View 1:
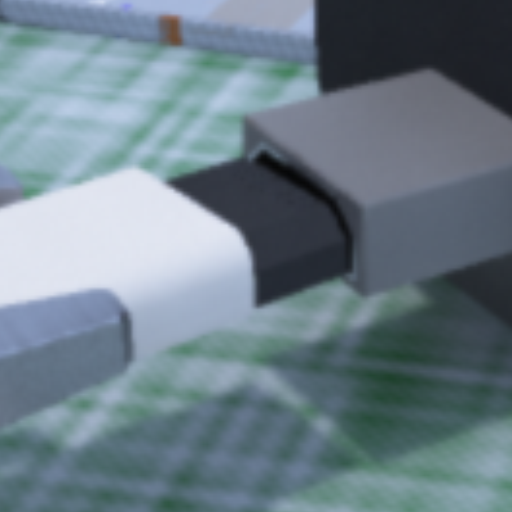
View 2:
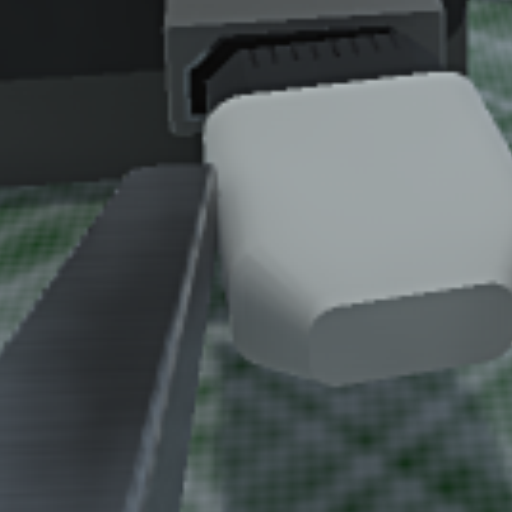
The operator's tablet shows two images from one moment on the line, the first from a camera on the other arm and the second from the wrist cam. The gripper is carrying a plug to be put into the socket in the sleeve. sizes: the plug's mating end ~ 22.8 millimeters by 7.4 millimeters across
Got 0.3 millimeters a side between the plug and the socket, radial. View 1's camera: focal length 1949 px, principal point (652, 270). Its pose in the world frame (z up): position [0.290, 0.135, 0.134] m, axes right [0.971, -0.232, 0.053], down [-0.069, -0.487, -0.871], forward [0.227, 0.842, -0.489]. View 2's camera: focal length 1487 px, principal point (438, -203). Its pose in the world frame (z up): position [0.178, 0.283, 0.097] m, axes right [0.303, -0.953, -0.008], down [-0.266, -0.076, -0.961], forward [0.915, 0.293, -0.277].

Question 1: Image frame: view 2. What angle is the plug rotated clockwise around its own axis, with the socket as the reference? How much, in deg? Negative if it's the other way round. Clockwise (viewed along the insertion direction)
0
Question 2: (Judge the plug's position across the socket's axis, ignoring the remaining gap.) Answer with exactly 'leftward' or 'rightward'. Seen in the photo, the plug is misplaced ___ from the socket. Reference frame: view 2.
rightward
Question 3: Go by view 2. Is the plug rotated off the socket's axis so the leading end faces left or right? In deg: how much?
6 degrees left
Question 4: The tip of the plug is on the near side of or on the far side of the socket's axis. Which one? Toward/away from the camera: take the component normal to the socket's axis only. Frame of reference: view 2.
Near side
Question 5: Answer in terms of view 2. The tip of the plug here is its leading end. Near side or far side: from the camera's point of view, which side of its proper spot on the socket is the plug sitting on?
Near side
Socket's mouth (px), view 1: (300, 204)
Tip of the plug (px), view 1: (287, 208)
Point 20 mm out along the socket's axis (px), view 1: (138, 249)
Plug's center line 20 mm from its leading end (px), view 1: (131, 261)
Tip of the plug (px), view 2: (322, 74)
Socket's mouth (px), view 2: (307, 71)
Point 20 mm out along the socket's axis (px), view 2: (317, 174)
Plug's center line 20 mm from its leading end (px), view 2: (358, 176)
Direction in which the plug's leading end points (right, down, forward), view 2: [-0.23, -0.26, 0.94]
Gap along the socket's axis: 2.4 mm
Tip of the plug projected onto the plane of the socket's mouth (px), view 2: (321, 63)
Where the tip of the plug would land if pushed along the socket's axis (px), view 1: (305, 203)
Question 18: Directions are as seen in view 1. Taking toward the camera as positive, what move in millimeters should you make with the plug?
-1.6 mm
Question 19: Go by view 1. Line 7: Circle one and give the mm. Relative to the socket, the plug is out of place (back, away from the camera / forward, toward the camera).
Forward, toward the camera, 1.6 mm
